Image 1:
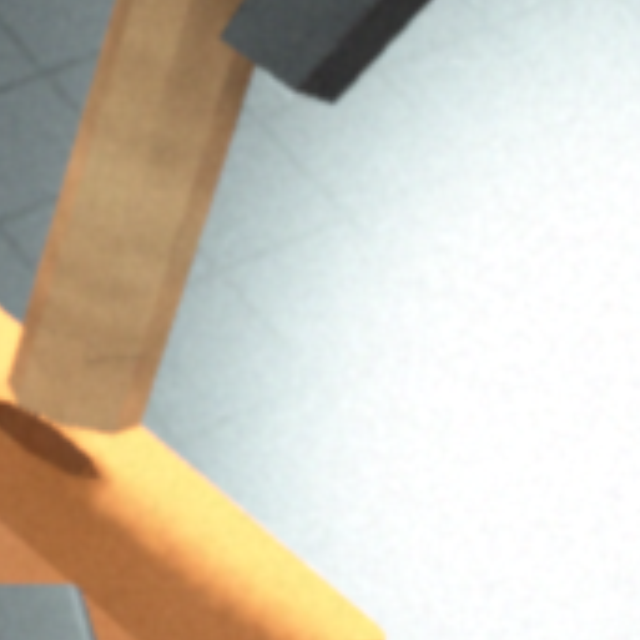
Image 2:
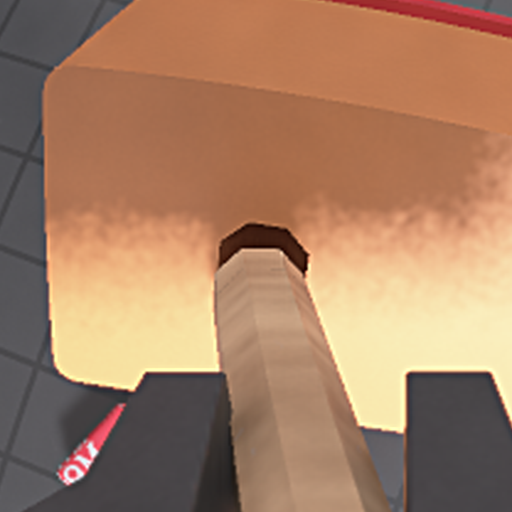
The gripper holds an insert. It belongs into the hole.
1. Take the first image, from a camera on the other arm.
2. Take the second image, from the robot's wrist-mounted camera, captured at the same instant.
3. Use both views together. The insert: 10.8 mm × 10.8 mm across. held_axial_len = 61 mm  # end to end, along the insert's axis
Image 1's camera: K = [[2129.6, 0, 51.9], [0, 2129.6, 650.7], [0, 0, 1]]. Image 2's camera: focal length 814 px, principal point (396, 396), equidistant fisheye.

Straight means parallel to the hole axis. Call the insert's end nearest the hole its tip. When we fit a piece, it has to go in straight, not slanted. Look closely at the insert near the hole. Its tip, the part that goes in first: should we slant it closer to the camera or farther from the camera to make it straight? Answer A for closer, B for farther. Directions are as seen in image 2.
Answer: A

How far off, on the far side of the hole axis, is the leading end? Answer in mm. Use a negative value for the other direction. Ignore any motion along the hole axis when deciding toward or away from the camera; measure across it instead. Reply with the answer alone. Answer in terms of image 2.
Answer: 2

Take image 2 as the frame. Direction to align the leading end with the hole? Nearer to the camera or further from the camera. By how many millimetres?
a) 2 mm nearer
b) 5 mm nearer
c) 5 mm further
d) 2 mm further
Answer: a

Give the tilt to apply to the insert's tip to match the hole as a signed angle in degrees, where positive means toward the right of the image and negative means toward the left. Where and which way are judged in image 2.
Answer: +10°

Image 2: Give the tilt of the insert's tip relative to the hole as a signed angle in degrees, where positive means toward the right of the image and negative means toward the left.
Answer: -10°
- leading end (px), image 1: (72, 404)
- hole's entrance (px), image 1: (41, 438)
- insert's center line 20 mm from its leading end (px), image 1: (143, 172)
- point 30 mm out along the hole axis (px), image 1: (247, 123)
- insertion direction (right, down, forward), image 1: [-0.53, 0.78, 0.33]
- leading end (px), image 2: (258, 290)
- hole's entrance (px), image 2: (262, 263)
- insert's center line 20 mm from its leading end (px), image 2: (275, 369)
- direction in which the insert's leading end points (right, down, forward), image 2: [-0.24, -0.50, 0.83]
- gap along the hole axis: 3 mm
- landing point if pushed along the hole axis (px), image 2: (261, 275)
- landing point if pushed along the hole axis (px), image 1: (50, 438)

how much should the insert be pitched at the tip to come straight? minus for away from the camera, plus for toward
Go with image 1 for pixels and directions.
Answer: +6°

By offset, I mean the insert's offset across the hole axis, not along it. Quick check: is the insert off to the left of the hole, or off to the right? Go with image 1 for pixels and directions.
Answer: It's off to the right.
